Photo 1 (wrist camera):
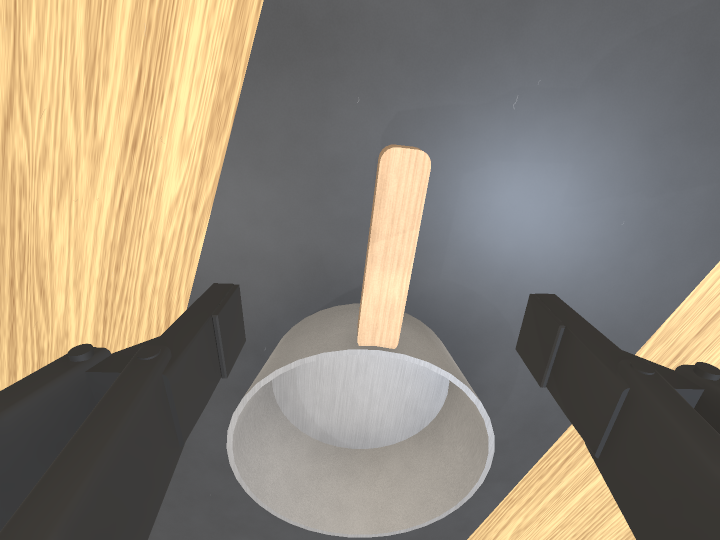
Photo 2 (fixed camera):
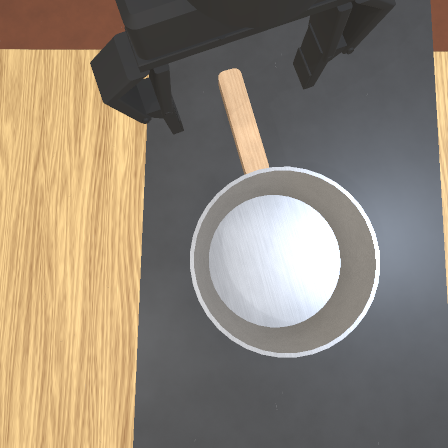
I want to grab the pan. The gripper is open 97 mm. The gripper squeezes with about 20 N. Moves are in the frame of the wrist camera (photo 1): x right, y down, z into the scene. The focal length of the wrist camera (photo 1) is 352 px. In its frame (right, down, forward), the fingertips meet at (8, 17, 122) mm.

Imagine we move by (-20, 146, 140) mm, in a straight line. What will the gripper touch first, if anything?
The pan

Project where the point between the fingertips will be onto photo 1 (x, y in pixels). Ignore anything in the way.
(344, 487)

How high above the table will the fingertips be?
44 mm

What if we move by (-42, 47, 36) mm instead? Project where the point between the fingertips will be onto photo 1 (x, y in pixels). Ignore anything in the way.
(285, 411)

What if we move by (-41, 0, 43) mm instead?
(290, 305)

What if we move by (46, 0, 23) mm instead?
(490, 310)

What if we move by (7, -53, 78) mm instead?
(386, 206)
